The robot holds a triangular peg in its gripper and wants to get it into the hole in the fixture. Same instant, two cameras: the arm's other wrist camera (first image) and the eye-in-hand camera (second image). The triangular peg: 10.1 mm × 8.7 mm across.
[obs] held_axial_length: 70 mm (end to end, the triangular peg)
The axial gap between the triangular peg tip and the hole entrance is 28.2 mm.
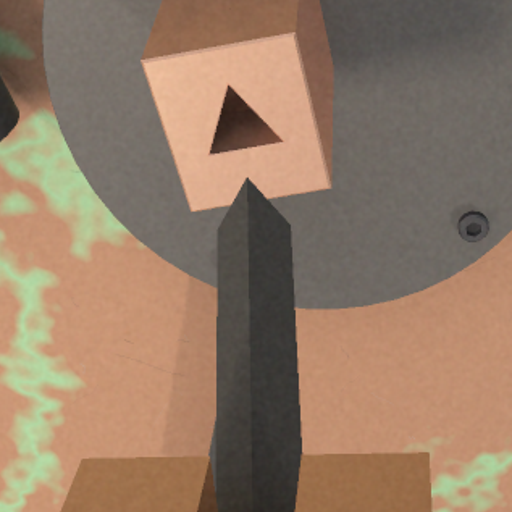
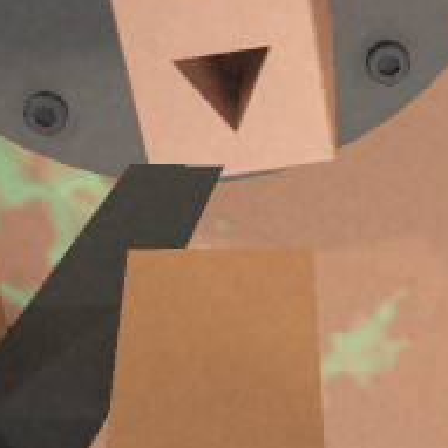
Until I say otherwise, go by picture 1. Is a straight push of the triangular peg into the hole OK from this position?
Not yet. Swing the triangular peg's back end 5.8° to the left and 11.2° nearer to the camera, pivoting on its leading end. Roll it 8.8° anticlockwise, as seen from its back end. Move the triangular peg 3.3 mm to the left and 1.9 mm further from the camera. Then slide it straight in.
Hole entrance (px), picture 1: (240, 128)
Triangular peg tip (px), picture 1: (251, 210)
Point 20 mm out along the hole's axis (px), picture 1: (230, 189)
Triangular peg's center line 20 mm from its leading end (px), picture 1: (254, 318)
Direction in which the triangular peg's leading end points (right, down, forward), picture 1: [-0.10, -0.81, 0.58]
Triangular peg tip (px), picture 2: (178, 191)
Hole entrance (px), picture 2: (225, 81)
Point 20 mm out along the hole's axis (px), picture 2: (216, 150)
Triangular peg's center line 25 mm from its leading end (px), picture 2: (140, 258)
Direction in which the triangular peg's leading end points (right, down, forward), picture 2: [0.07, -0.28, 0.96]
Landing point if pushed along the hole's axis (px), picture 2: (195, 89)
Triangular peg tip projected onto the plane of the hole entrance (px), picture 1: (263, 121)
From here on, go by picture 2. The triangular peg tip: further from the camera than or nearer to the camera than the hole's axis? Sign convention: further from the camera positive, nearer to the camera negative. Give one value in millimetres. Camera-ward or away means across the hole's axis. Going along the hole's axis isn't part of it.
1.6
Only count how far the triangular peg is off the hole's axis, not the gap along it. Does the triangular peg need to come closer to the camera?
Yes.
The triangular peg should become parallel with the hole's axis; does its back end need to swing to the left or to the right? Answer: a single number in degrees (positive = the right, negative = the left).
5.0
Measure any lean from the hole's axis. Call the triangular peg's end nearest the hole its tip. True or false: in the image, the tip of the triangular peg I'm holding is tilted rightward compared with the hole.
True
